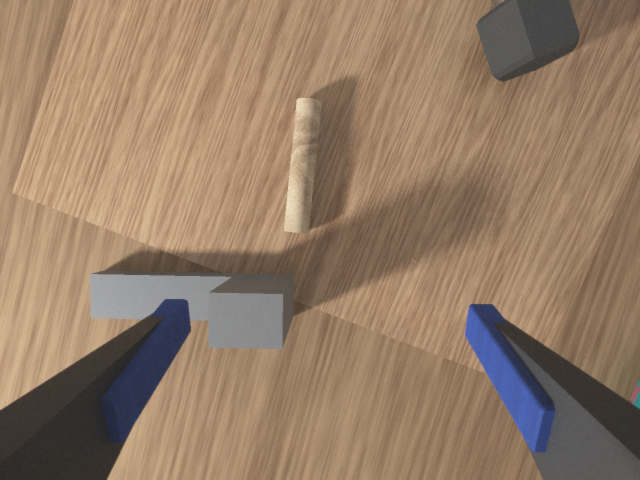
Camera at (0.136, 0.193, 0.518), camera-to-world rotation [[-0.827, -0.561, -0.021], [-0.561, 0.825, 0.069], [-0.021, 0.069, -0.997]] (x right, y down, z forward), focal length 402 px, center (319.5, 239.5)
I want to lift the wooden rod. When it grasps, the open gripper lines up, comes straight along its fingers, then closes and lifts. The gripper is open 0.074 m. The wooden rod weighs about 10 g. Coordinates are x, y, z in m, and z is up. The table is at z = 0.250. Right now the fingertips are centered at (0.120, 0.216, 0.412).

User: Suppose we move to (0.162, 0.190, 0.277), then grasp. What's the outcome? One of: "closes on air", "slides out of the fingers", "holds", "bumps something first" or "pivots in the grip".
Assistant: closes on air

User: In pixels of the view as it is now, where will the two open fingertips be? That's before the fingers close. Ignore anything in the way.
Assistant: (232, 182) and (356, 183)
